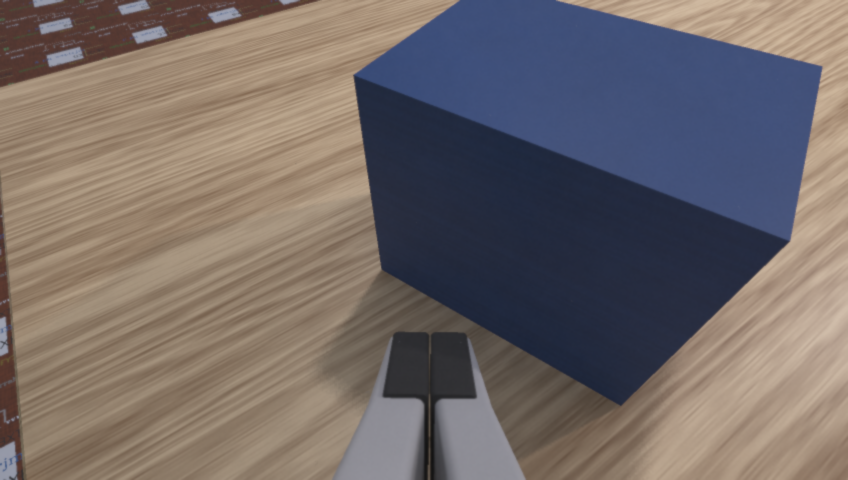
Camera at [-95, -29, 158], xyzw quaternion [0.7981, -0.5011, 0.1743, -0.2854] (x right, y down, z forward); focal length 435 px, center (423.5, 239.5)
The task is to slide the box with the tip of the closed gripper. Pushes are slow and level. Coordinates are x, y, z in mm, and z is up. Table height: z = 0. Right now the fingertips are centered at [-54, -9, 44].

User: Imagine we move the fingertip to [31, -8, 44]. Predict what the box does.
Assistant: It slides, and turns clockwise by about 15° (seen from above).

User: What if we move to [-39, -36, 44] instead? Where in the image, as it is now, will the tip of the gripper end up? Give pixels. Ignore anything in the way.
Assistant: [542, 369]

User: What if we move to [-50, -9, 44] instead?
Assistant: [435, 363]

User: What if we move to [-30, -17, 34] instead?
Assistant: [484, 331]
